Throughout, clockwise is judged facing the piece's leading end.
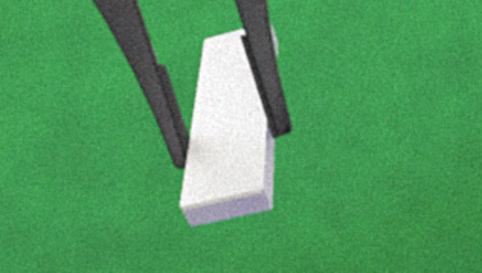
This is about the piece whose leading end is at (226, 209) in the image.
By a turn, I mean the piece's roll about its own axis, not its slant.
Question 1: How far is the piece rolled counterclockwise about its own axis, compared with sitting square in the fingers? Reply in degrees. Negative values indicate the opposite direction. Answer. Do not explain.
-2
